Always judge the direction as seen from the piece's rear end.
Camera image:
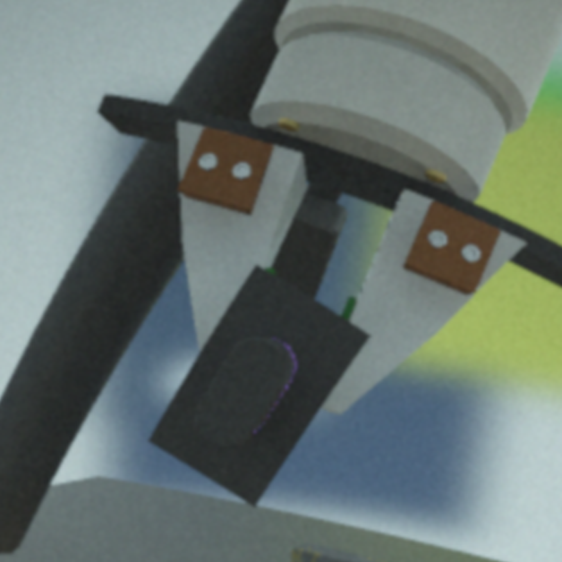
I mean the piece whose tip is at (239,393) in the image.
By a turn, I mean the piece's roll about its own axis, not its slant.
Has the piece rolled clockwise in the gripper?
no
